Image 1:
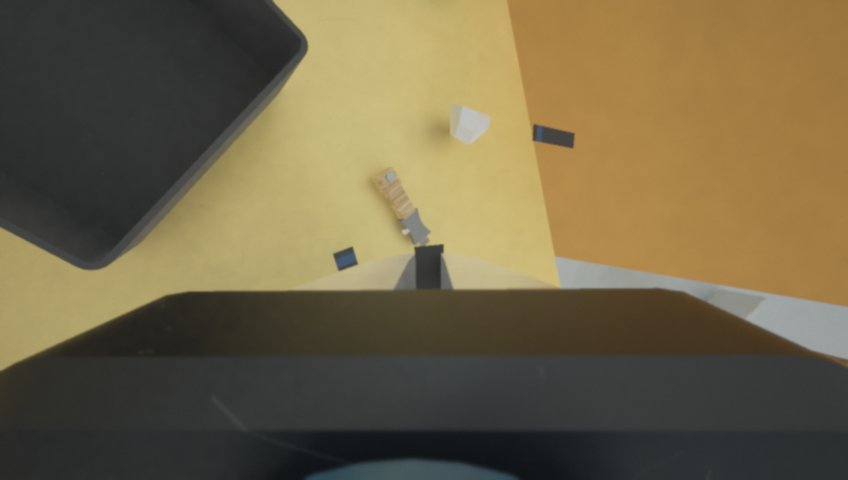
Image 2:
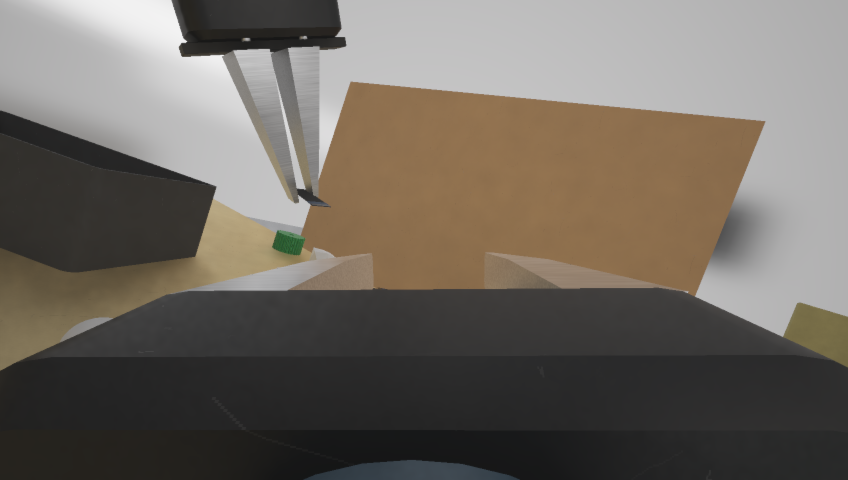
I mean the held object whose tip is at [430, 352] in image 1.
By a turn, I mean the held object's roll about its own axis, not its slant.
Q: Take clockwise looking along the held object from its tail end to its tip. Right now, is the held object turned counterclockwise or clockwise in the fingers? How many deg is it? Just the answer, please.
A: Counterclockwise, 20°
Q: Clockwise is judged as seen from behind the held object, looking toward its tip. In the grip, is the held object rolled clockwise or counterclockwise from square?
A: Counterclockwise
